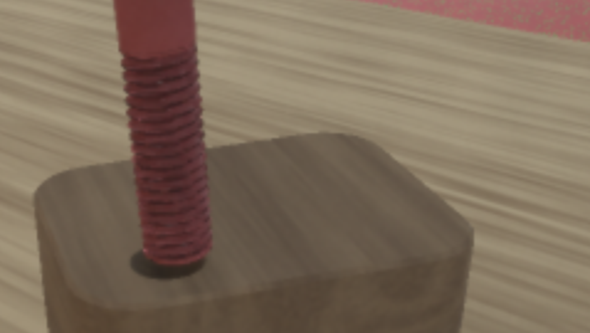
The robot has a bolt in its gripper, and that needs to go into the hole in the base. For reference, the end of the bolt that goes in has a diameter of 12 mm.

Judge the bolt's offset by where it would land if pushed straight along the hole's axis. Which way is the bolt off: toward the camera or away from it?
Toward the camera, 3 mm.
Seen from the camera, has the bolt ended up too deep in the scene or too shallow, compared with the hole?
Too shallow
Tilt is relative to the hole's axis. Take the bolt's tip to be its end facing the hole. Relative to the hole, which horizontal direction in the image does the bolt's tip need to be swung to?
Left
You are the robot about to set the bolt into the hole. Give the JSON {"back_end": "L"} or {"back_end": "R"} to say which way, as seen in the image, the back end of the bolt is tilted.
{"back_end": "L"}
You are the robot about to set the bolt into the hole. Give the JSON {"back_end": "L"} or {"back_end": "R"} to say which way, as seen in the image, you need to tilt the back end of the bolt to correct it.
{"back_end": "R"}
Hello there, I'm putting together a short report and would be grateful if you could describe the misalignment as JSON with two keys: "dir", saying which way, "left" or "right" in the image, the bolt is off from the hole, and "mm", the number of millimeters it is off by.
{"dir": "right", "mm": 2}
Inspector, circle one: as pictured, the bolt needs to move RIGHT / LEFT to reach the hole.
Left
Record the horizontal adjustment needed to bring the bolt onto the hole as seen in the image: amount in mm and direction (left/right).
2 mm left
